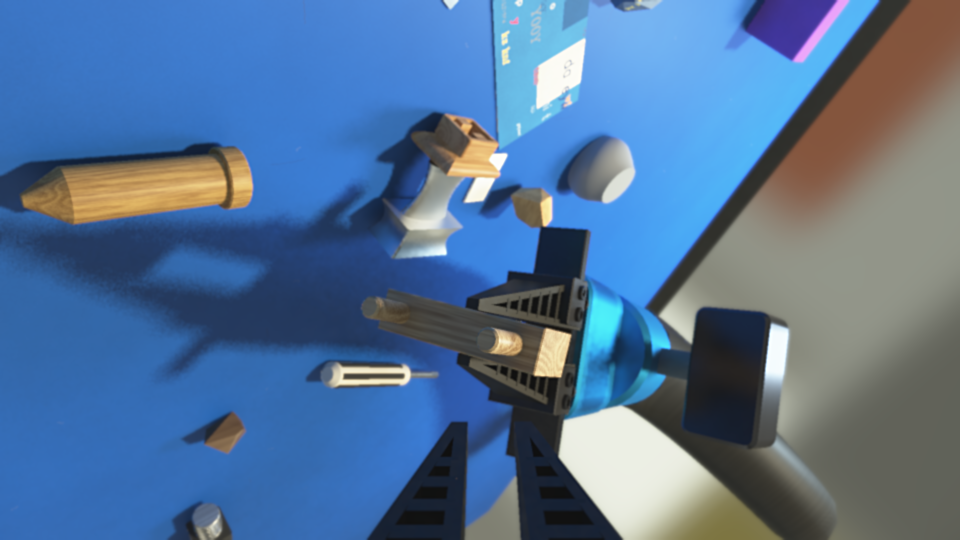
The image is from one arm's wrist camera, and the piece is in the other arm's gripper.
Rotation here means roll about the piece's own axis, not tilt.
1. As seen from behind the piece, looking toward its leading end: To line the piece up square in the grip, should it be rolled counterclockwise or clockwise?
Clockwise

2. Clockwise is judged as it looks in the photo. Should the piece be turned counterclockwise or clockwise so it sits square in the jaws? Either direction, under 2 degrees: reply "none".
Counterclockwise
